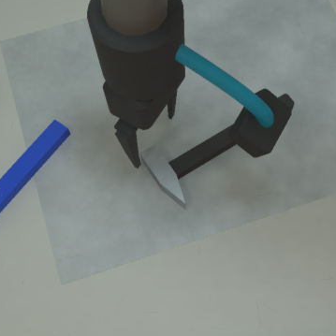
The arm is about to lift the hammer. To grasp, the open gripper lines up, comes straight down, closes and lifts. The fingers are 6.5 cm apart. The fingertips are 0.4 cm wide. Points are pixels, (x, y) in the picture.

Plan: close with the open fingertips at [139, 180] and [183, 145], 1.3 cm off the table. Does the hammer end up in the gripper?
Yes
